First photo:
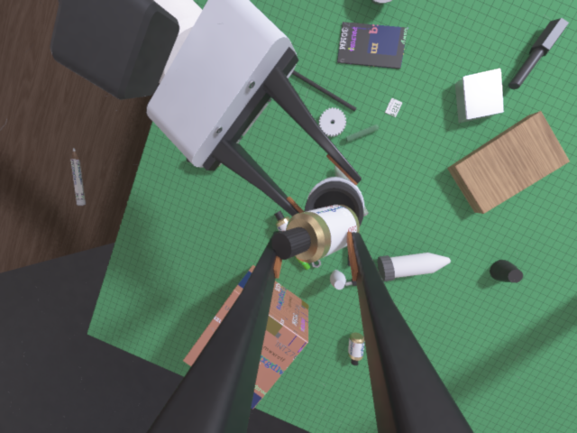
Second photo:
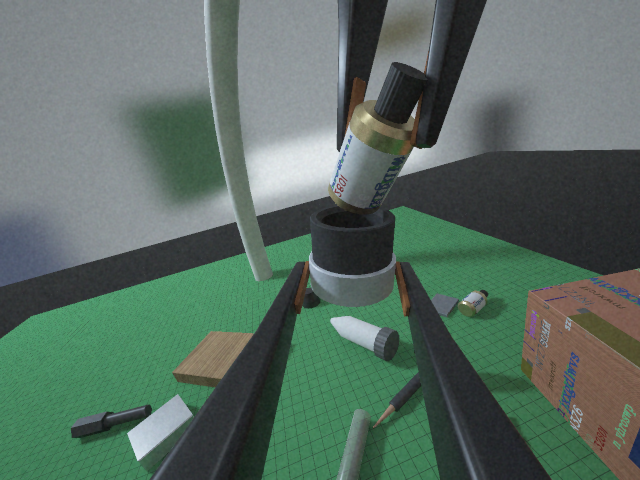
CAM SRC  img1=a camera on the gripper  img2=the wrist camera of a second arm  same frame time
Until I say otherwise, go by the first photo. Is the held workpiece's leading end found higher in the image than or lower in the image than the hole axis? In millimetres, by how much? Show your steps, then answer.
Leading end at (342, 224), hole at (333, 213)
Gap along the axis ≈ 4.8 mm
Pushed straight in, it lands at (342, 222)
Its miss has a component of 8.9 px down in the image
Scale that way ≈ 1.75 px/mm
Offset = 8.9 / 1.75 = 5.1 mm
Answer: Lower, 5.1 mm

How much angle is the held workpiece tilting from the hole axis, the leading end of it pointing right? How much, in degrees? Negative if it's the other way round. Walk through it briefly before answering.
Leading end at (342, 224)
30 mm back along its center line: (306, 237)
If it were straight, that would be at (341, 243)
The difference has a component of 35.4 px left
At about 2.34 px/mm, that's 35.4 / 2.34 = 15.1 mm
Its tail end leans asin(15.1 / 30) = 30° that way, so its leading end points right
Answer: 30
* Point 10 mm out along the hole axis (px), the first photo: (332, 217)
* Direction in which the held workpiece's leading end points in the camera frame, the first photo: [0.67, -0.18, 0.72]
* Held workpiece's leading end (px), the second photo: (353, 198)
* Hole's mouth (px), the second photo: (352, 215)
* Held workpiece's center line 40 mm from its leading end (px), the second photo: (399, 94)
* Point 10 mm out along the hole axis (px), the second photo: (352, 189)
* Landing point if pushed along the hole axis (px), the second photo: (352, 210)
